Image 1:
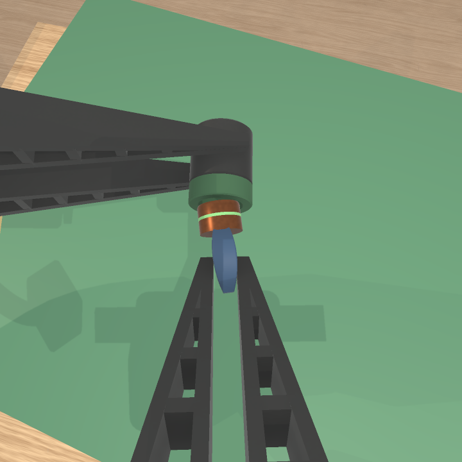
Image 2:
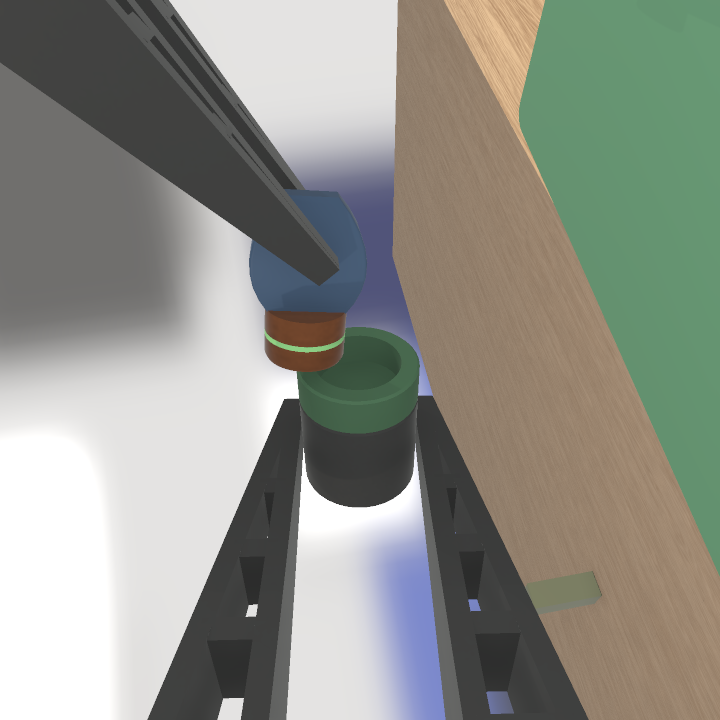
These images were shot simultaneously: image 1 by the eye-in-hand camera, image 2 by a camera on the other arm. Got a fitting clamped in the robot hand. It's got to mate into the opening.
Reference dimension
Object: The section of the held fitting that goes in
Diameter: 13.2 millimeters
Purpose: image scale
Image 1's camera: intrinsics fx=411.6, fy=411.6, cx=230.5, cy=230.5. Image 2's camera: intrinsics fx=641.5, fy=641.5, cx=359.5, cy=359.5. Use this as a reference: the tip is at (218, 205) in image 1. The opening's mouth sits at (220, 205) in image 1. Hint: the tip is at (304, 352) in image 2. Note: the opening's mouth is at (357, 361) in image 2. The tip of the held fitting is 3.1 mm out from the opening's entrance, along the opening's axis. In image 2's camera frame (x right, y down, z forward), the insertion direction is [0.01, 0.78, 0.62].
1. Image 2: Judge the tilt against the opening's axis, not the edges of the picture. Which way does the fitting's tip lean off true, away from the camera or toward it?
Toward

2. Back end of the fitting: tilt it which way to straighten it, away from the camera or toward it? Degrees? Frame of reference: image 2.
Toward the camera, 8°

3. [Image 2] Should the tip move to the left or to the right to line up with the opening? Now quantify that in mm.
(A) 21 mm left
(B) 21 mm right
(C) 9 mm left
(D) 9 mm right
D

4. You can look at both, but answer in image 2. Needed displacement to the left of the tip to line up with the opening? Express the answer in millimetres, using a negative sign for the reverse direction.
-9
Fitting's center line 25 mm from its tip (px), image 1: (227, 285)
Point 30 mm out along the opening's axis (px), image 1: (217, 295)
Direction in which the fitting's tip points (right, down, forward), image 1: [-0.12, -0.98, 0.17]
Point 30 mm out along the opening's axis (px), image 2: (355, 198)
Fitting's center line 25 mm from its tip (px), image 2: (310, 206)
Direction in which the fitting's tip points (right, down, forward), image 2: [-0.08, 0.87, 0.49]
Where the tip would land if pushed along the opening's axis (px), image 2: (305, 367)
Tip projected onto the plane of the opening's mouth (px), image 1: (218, 195)

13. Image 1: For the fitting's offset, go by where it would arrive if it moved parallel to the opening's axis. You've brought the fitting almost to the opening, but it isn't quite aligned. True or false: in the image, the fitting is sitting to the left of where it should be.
True

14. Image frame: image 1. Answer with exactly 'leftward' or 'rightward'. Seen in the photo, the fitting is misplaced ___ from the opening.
leftward
